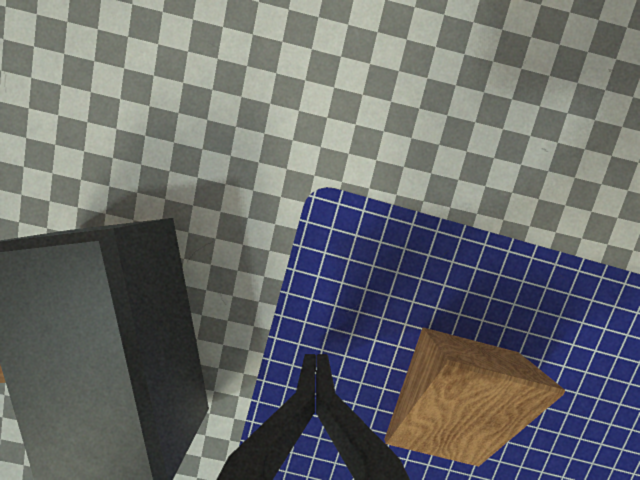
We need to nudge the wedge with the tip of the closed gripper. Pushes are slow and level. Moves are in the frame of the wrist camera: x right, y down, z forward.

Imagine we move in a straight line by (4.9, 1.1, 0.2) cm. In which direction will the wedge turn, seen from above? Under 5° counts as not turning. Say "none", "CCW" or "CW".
none

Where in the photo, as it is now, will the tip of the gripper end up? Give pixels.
(428, 387)

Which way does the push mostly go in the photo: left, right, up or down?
right

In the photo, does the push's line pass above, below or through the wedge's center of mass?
Through it
